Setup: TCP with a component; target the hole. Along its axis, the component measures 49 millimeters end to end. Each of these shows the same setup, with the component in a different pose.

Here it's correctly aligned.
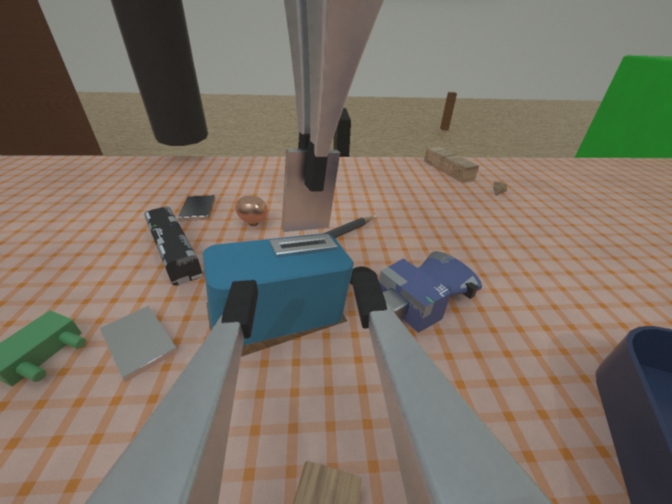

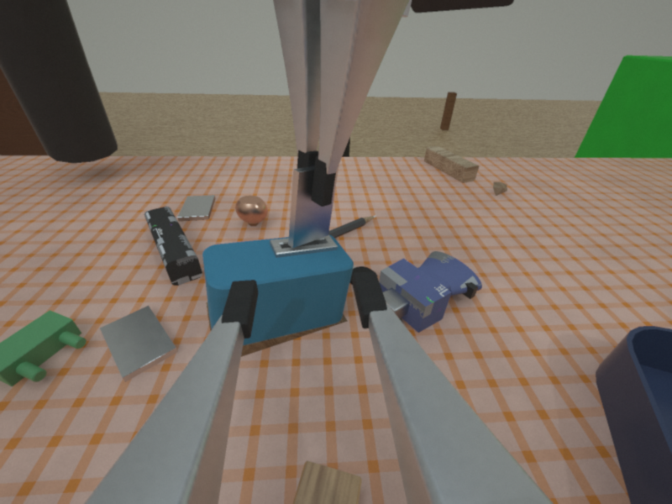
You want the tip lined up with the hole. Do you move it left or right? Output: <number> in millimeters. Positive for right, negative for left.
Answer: -2.9

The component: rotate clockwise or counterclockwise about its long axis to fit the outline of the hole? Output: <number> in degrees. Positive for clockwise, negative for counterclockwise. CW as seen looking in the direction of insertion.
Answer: 19

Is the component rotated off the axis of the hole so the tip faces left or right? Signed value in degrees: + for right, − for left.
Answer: 0

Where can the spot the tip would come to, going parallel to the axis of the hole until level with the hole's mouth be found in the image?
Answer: (308, 242)

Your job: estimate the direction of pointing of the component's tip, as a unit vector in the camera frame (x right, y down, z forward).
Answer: [-0.14, 0.83, 0.54]

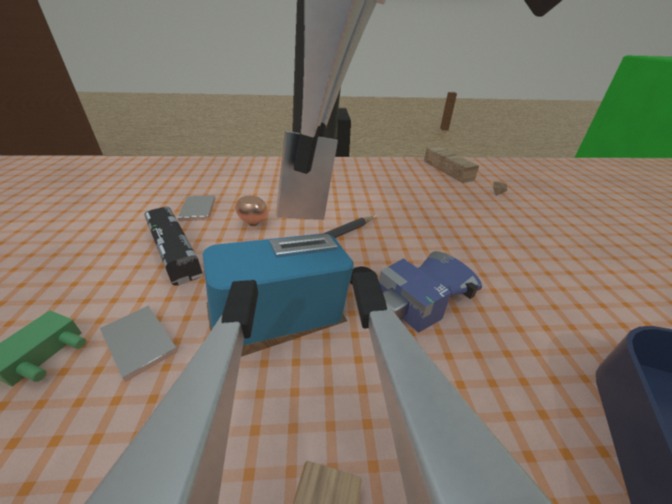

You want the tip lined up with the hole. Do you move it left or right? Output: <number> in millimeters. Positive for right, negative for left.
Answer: 3.9

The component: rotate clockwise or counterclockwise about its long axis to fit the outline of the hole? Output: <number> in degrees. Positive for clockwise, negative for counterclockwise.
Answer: -3

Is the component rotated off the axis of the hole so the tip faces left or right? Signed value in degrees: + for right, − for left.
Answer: -2

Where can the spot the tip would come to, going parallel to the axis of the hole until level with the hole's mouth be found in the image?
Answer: (298, 241)

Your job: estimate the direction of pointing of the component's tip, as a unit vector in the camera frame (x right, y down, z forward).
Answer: [-0.18, 0.91, 0.38]
